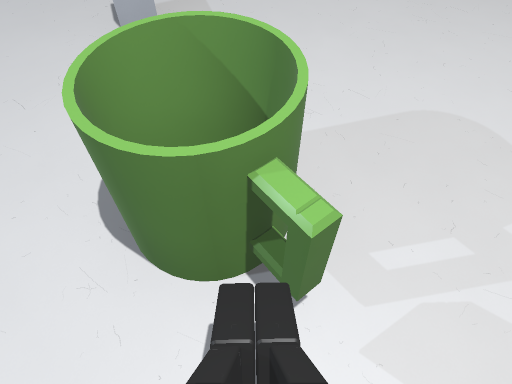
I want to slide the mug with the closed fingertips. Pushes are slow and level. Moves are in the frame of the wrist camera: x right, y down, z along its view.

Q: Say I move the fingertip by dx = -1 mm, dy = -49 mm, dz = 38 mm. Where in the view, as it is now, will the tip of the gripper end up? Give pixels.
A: (252, 161)

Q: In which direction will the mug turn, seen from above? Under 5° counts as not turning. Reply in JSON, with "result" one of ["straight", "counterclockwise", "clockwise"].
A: {"result": "counterclockwise"}
